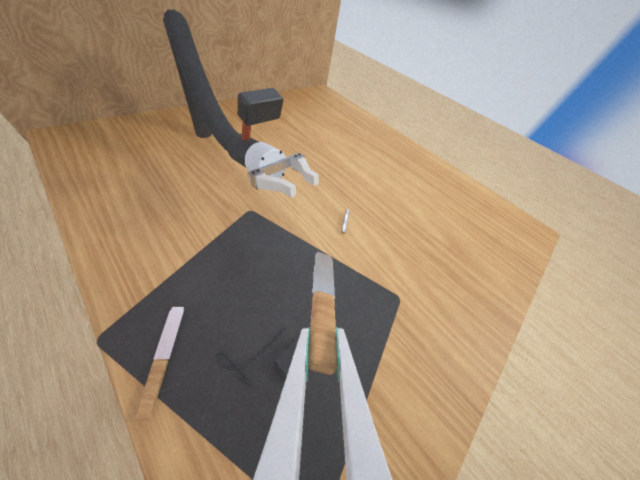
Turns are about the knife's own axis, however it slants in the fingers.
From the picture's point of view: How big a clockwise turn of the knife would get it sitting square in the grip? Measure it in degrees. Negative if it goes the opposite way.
-20

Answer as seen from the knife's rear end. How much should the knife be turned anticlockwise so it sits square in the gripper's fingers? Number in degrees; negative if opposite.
+20
